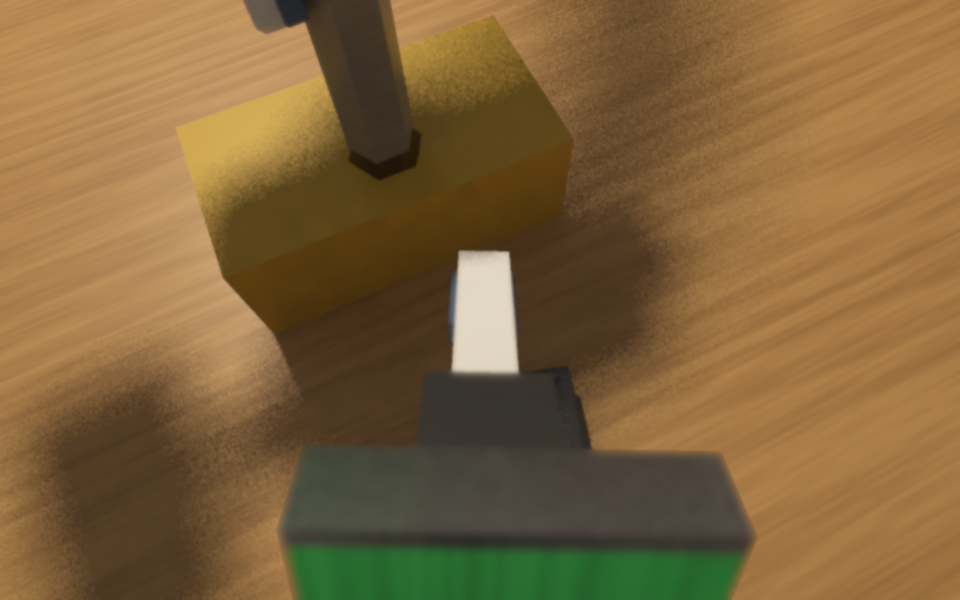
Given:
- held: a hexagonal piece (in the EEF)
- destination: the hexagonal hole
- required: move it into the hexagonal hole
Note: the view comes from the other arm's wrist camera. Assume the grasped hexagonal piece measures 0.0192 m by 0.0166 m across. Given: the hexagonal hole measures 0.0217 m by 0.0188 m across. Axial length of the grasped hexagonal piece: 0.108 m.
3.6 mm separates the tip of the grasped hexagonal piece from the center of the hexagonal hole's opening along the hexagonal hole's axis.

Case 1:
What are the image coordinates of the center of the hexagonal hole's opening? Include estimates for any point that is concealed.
(385, 147)
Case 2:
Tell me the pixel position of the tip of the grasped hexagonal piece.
(381, 135)
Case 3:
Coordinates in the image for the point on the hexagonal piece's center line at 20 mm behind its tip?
(367, 82)
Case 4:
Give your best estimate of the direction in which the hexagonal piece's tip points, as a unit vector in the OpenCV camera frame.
[0.03, 0.41, 0.91]
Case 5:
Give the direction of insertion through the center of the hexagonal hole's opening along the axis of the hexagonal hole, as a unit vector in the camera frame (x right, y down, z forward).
[0.03, 0.41, 0.91]
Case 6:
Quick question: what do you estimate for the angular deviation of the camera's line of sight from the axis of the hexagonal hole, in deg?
39
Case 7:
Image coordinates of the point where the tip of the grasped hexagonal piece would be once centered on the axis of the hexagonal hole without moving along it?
(383, 139)
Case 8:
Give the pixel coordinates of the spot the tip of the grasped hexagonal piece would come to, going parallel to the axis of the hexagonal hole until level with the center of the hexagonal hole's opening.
(383, 143)
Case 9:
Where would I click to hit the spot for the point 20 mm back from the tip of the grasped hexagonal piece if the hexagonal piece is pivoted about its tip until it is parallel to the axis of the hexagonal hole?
(367, 82)
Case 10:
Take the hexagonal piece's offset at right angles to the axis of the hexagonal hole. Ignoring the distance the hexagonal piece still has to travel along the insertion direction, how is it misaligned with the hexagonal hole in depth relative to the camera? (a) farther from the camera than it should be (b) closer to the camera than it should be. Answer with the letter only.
a
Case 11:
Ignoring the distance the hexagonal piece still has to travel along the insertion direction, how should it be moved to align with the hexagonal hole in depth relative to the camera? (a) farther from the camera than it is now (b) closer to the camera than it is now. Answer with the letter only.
b
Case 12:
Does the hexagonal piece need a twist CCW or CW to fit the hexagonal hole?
It needs a 2° twist CW.
